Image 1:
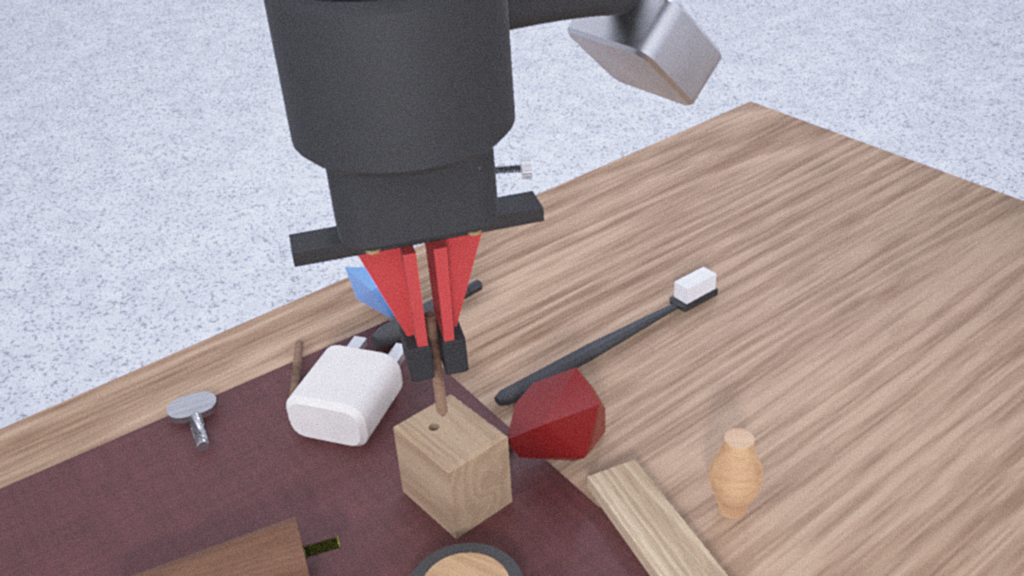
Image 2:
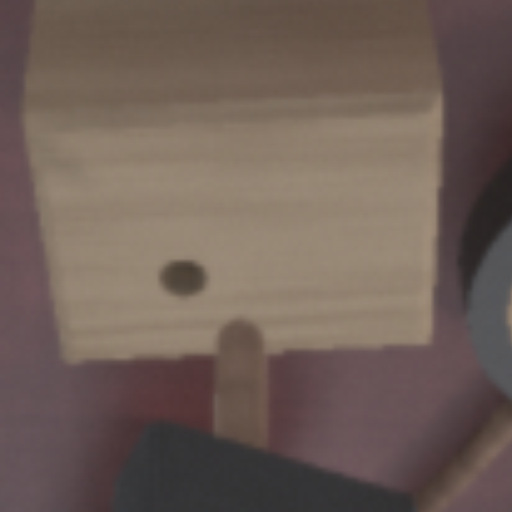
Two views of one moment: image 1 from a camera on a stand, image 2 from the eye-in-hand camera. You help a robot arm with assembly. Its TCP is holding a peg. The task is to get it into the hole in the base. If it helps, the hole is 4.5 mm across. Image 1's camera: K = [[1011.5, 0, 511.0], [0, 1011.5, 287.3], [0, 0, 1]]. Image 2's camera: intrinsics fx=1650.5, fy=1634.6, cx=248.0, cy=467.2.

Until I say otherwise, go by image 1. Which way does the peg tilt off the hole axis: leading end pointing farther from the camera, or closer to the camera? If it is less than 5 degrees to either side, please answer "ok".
ok
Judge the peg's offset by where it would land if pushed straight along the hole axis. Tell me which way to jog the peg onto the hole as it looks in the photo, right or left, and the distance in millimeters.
Left, 4.0 millimeters
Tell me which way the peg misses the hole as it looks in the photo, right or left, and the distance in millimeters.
Right, 4.0 millimeters
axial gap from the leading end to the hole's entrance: 8.0 mm
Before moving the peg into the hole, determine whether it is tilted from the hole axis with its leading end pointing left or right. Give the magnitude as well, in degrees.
1 degree right
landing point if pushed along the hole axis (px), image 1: (444, 431)
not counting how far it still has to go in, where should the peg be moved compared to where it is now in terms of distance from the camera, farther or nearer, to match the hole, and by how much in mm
farther, 3.5 mm
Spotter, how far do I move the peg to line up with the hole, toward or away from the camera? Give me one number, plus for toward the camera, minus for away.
-3.5 mm
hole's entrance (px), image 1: (433, 427)
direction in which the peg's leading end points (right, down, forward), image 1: [0.07, 0.84, 0.54]
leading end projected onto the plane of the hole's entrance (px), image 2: (238, 263)
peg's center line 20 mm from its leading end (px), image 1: (437, 374)
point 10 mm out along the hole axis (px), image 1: (431, 407)
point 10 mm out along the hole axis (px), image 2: (183, 350)
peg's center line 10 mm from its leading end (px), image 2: (240, 398)
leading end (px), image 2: (240, 320)
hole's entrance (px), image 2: (183, 278)
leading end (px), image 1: (442, 416)
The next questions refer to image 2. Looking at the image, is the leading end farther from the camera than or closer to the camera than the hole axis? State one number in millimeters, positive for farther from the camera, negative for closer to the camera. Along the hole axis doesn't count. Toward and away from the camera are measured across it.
-1.7
